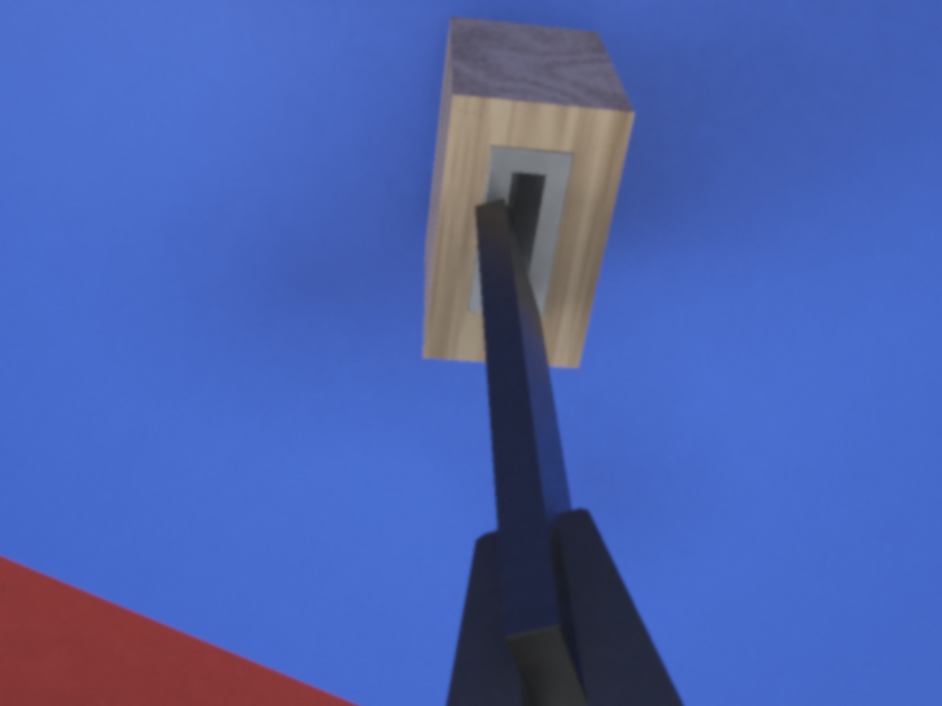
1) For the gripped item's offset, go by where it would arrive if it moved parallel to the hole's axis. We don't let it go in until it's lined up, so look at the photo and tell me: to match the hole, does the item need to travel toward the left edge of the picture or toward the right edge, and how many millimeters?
Toward the right edge, 2.7 mm
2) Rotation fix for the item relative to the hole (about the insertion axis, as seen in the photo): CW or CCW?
CW
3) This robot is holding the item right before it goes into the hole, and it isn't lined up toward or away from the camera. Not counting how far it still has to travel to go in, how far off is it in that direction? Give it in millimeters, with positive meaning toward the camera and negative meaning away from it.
-2.9 mm
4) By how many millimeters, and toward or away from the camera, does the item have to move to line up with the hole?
2.9 mm toward the camera.
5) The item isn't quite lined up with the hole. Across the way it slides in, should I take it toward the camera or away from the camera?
toward
